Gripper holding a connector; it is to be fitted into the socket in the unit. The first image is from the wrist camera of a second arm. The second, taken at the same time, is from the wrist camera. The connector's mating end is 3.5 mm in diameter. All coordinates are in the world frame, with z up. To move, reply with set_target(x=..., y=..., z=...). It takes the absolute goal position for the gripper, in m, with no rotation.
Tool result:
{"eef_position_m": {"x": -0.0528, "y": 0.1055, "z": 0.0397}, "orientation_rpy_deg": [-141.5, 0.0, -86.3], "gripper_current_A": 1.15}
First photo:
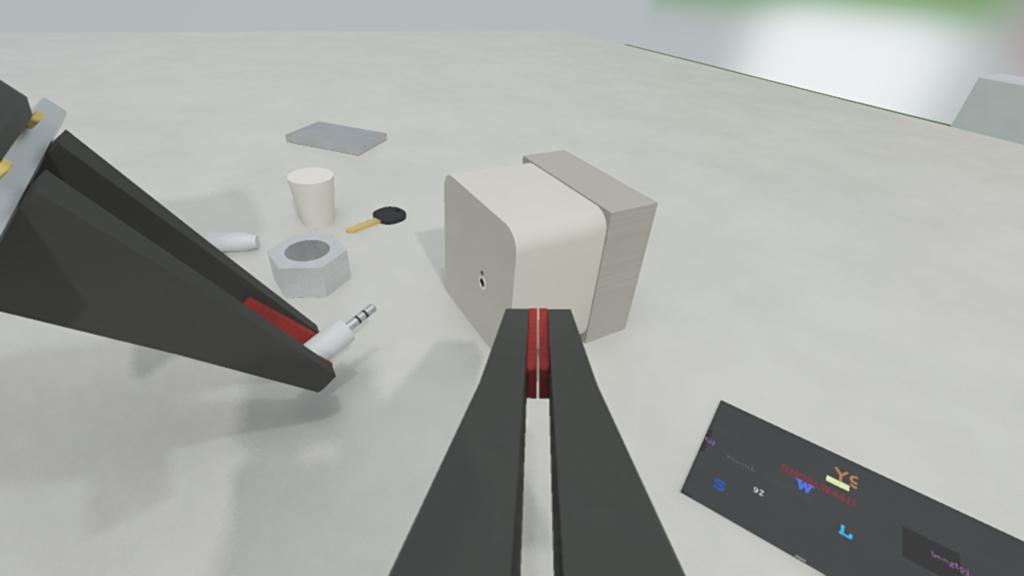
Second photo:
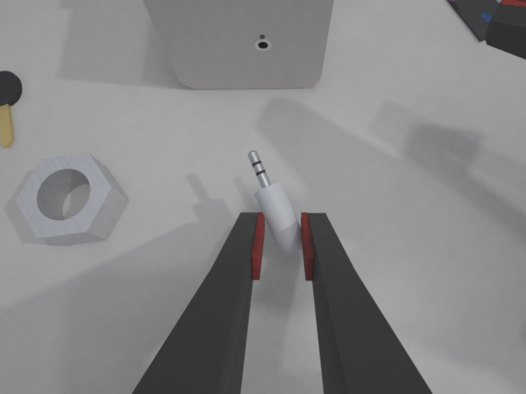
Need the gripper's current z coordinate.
0.0397
